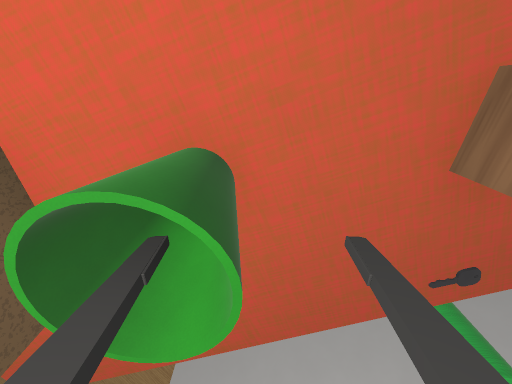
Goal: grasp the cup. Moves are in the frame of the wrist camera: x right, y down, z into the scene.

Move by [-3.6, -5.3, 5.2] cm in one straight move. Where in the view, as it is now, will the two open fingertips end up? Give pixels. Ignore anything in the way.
[143, 138] and [255, 138]

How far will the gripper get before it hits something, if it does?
About 4.1 cm
